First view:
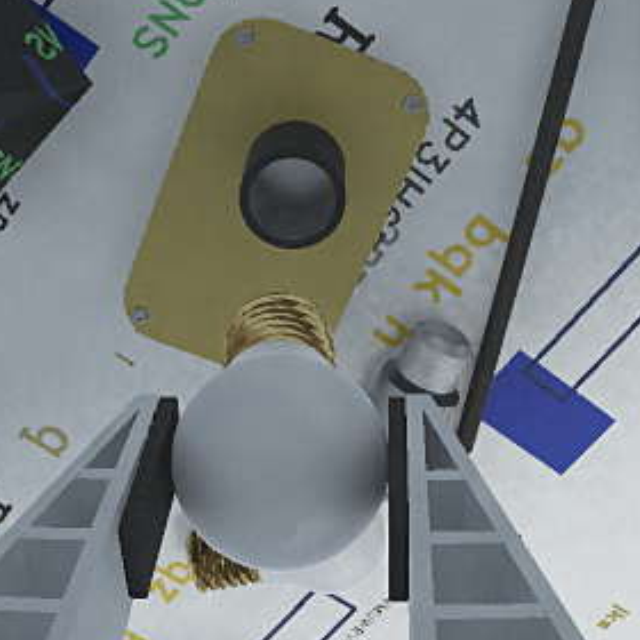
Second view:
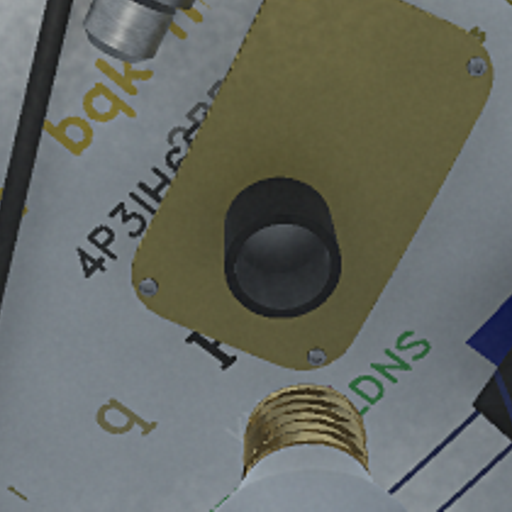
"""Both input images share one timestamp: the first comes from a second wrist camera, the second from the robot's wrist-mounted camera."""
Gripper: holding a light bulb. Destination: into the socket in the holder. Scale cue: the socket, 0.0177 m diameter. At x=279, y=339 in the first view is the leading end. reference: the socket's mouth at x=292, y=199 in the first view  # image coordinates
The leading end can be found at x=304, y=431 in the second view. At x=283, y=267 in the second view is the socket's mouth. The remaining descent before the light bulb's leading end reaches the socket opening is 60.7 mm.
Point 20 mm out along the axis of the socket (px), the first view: x=288, y=236
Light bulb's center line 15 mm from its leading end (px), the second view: x=306, y=489
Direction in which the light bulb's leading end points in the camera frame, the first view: [-0.09, -0.45, 0.89]
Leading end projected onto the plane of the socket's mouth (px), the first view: x=292, y=203
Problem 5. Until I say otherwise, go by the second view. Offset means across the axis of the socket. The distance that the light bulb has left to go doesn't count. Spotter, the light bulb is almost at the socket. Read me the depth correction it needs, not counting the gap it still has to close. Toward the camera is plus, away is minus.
-0.9 mm
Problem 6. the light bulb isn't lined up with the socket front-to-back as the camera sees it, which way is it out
forward, toward the camera
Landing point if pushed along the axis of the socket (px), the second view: x=283, y=262
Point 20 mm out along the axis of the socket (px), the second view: x=288, y=313
